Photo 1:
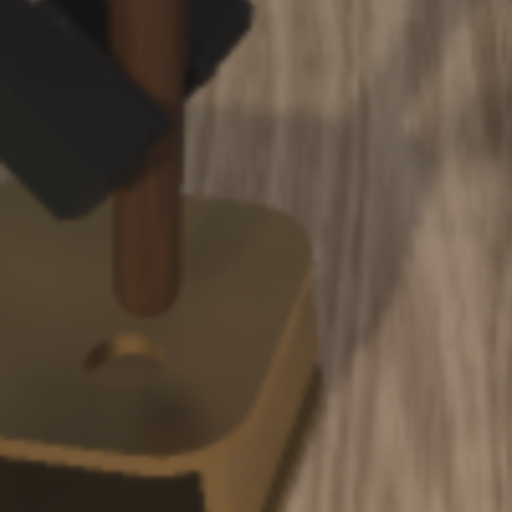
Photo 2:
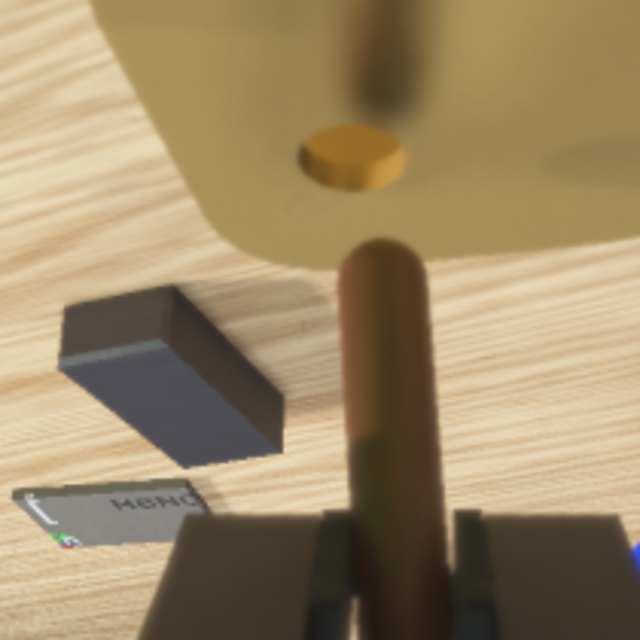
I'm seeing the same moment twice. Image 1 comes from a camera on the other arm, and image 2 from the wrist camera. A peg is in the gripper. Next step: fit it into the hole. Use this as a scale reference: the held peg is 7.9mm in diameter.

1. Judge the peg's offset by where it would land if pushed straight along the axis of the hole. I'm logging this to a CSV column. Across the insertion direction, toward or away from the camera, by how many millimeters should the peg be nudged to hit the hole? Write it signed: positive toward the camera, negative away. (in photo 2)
2

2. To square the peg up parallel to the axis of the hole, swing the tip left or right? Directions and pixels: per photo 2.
Right

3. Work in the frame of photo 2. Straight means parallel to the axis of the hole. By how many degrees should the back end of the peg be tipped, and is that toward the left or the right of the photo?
3.9°, toward the left.

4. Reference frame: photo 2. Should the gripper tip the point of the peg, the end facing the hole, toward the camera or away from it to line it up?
Away from it

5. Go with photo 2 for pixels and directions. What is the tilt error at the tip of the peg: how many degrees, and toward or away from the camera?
6.2° toward the camera

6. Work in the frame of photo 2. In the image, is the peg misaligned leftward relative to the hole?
No

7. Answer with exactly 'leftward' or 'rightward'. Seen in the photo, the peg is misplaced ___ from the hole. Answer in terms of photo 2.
rightward
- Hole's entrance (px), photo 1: (125, 361)
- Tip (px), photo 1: (146, 310)
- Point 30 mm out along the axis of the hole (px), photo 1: (89, 156)
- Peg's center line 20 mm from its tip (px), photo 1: (147, 170)
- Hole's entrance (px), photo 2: (352, 159)
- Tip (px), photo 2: (380, 243)
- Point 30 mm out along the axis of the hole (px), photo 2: (346, 475)
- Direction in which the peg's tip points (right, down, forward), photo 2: [-0.06, -0.95, 0.30]
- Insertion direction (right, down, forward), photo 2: [0.00, -0.92, 0.40]
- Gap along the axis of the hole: 0.007 m
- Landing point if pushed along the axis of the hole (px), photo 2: (380, 177)
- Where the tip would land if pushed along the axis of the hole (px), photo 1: (153, 354)

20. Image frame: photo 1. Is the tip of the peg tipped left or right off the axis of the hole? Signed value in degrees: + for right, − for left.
-7.3

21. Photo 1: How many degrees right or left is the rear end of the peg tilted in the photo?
7.3° right.
